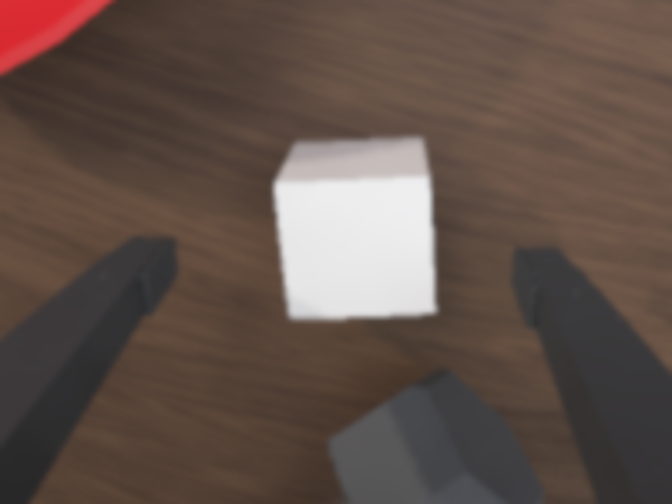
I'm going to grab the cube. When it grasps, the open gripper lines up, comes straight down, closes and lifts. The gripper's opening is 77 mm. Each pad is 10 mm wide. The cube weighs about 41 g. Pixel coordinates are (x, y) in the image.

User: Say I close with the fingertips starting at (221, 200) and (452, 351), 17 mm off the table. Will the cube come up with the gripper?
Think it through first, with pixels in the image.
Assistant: Way in: clear.
The fingers overlap it by 19 mm from their tips.
They meet a corner or a slope.
That's too steep for friction to hold.
Answer: No
